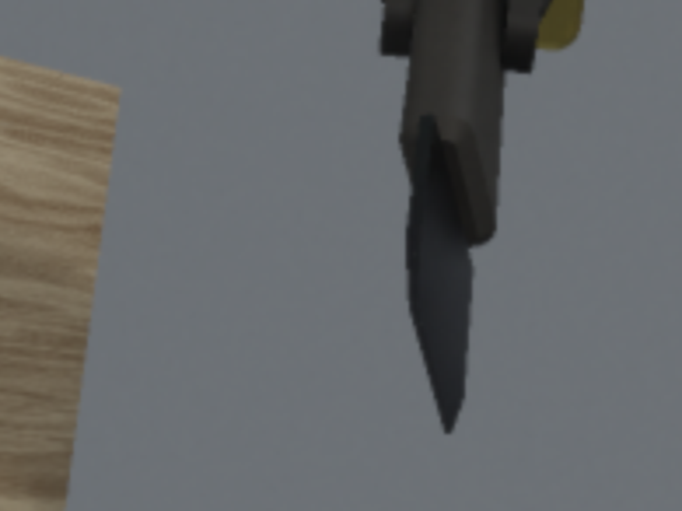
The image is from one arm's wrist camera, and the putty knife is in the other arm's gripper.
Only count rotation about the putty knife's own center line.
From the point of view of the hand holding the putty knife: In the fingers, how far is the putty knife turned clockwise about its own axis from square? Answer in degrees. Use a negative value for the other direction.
18
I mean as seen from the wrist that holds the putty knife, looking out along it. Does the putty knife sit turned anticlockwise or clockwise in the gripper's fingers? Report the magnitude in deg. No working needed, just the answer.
Clockwise, 18 degrees
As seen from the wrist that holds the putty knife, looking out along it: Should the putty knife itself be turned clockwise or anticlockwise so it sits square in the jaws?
Anticlockwise
